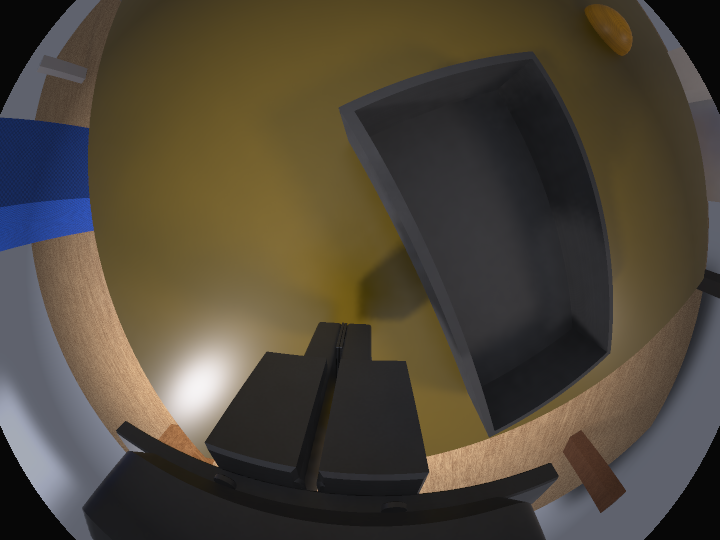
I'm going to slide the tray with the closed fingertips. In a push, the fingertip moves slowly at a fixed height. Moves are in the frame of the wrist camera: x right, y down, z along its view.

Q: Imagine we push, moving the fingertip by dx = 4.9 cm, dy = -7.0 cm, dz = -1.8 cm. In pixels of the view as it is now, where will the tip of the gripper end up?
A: (453, 193)

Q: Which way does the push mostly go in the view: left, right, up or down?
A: up

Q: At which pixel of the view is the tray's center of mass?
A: (512, 254)

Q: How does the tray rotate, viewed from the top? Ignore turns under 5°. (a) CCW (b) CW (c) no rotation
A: b
